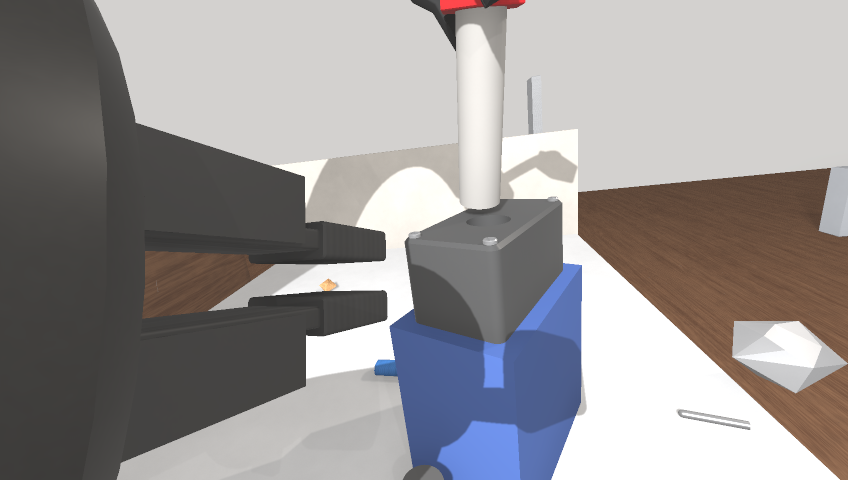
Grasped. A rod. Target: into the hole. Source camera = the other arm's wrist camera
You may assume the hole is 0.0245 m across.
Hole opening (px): (488, 220)
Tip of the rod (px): (479, 201)
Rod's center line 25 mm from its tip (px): (479, 160)
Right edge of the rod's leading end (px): (499, 200)
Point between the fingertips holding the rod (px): (487, 23)
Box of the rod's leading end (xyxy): [459, 193, 500, 209]
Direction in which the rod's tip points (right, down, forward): [0.07, 0.87, 0.48]
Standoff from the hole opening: 7.1 mm
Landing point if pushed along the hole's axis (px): (480, 212)
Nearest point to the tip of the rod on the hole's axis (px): (487, 207)
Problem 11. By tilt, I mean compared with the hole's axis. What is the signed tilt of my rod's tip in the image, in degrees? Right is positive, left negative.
-4°
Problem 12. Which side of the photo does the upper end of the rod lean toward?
The right.
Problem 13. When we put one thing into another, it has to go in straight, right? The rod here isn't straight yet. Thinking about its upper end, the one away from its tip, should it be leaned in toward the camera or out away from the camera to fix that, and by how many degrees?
Out away from the camera, 12 degrees.
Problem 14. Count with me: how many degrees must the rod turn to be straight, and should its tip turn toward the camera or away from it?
12 degrees, toward the camera.
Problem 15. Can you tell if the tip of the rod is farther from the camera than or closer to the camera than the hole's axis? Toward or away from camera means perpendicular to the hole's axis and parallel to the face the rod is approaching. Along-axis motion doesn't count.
Farther
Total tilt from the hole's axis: 13°
